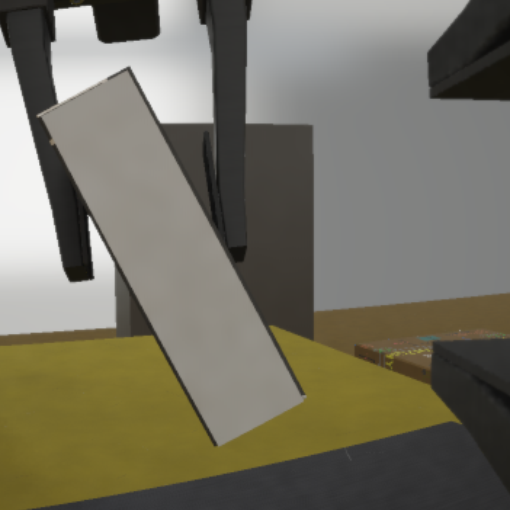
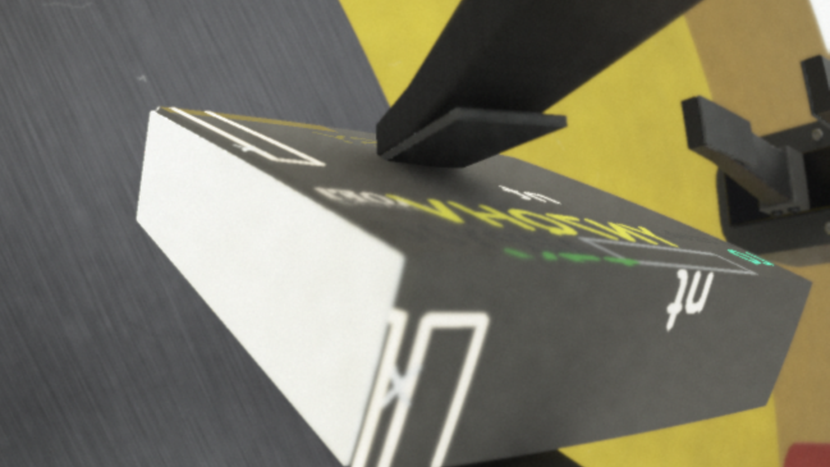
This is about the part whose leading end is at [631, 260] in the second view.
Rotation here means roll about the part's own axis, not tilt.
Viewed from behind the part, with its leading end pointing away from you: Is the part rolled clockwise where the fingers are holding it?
Yes
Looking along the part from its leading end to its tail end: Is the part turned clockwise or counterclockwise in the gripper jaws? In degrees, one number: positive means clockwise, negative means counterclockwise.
-21
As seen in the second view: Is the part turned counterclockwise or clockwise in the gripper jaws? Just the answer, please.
Clockwise
